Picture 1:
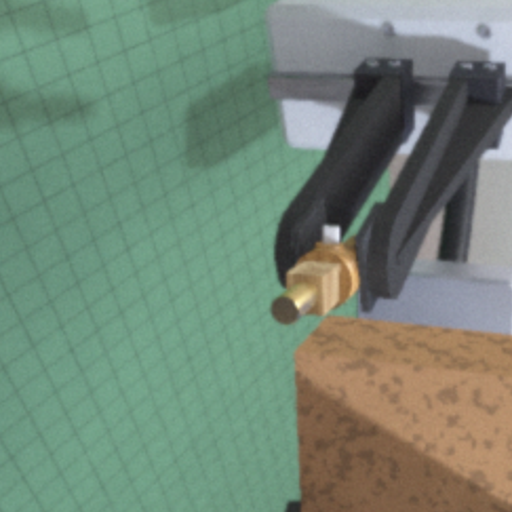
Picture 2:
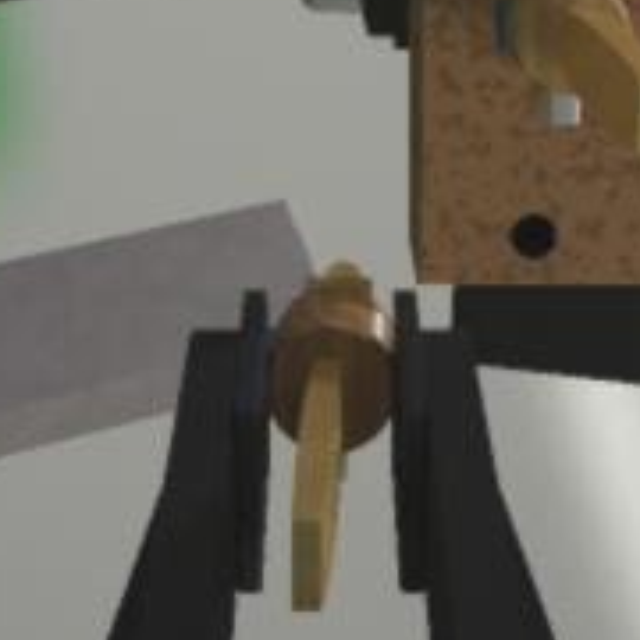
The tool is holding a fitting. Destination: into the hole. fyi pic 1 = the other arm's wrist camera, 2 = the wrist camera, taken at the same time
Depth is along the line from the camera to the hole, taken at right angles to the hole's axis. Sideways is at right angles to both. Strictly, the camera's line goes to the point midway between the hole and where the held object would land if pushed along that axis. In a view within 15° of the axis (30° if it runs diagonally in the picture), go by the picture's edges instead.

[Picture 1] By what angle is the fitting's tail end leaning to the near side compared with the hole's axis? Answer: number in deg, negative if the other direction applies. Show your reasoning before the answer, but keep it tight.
Tip at [284, 310]
30 mm back along its center line: [331, 273]
If it were straight, that would be at [338, 261]
The difference has a component of 13.5 px to the far side
At about 4.04 px/mm, that's 13.5 / 4.04 = 3.3 mm
Its tail end leans asin(3.3 / 30) = 6° that way, so its tip points to the near side
=> -6

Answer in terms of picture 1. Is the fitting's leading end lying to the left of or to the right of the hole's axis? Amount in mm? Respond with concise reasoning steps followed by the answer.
Tip at [284, 310], hole at [411, 357]
Gap along the axis ≈ 2.7 mm
Pushed straight in, it lands at [278, 316]
Its miss has a component of 129.3 px left
Scale that way ≈ 5.67 px/mm
Offset = 129.3 / 5.67 = 22.8 mm
=> 22.8 mm left
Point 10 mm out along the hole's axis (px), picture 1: [423, 334]
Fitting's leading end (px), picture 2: [343, 283]
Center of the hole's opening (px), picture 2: [533, 236]
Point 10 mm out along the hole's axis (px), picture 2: [548, 266]
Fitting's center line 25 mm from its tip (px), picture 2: [334, 355]
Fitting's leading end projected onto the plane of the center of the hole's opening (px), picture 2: [343, 275]
